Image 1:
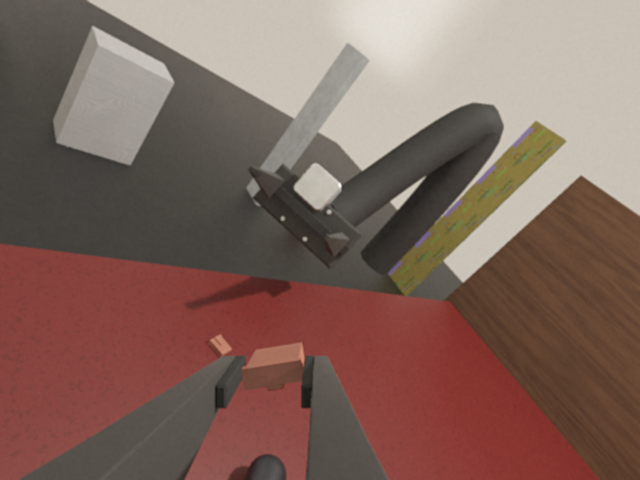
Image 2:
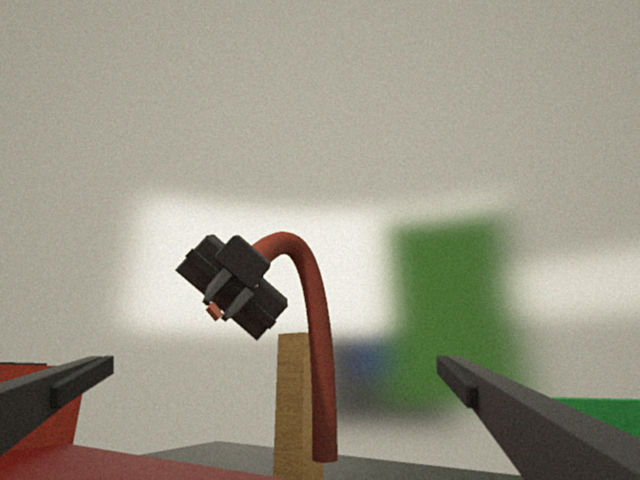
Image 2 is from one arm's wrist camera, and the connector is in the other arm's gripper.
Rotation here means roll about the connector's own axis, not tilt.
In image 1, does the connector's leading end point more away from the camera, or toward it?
away
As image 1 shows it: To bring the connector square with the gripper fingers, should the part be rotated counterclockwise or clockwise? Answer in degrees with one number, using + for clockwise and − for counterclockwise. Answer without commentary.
9
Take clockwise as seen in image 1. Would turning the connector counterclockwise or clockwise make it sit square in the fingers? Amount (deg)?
clockwise, 9 deg
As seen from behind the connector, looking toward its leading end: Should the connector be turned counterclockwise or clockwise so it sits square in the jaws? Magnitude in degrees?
clockwise, 9 deg
